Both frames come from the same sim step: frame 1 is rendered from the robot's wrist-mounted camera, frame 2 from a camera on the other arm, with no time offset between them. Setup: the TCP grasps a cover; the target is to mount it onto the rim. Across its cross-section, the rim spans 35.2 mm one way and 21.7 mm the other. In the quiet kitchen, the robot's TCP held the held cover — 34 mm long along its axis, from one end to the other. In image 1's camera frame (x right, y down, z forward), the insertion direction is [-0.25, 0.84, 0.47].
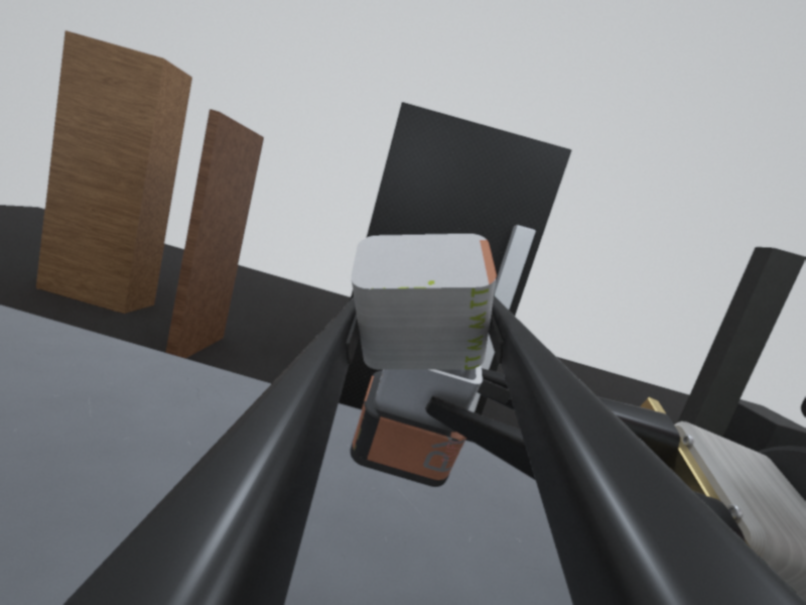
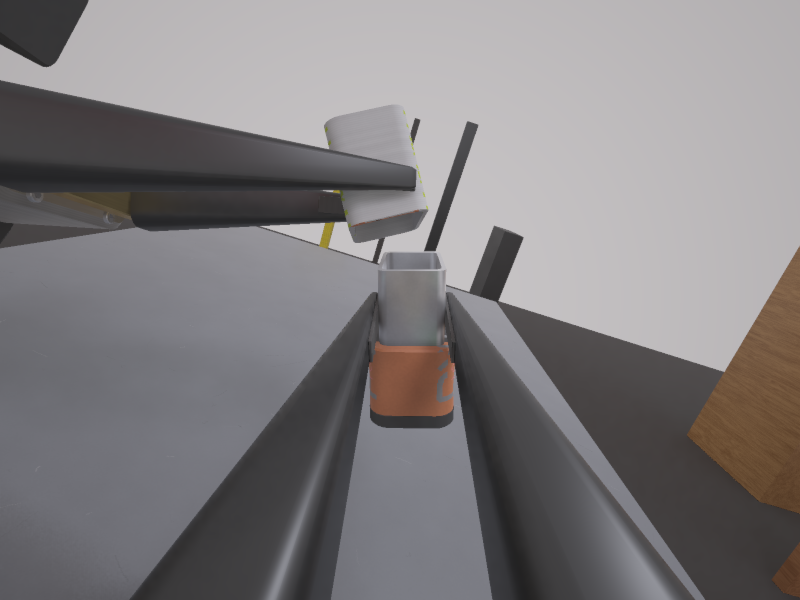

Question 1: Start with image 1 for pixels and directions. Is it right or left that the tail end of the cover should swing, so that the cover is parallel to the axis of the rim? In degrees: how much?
Right, 13°
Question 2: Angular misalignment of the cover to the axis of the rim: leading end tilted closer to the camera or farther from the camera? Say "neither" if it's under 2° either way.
Farther
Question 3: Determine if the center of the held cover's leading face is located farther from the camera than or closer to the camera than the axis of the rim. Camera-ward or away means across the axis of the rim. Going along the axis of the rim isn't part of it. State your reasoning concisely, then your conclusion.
Image 1: leading end at (423, 339), rim at (436, 354)
Image 2: leading end at (387, 228), rim at (411, 260)
Let g be the gap along the axis, d the offset away from image 1's camera, and s the offset to the right in image 1
s ≈ -6.2 mm
In image 1 it looks 3.0 mm out along the axis: 0.83 g + 0.56 d + 0.01 s = 3.0
In image 2 it looks -8.7 mm across the axis (right is positive): 0.99 d - 0.13 s = -8.7
Solving: g = 10.2 mm, d = -9.6 mm
Final answer: Closer
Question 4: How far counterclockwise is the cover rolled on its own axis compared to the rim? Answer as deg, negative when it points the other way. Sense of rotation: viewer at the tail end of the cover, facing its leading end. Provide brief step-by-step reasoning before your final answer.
Across its leading end, its midline runs from (365, 340) to (482, 339)
Matched to the rim, that would run from (367, 335) to (482, 344)
So it's rolled about 7° counterclockwise
Final answer: +7
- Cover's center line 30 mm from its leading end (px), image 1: (422, 270)
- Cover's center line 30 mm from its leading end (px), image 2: (368, 147)
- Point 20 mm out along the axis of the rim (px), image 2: (411, 201)
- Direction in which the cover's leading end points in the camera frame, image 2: [0.23, 0.97, 0.00]
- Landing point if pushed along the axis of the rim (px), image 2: (388, 256)
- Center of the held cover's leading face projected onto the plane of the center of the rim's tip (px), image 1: (415, 362)
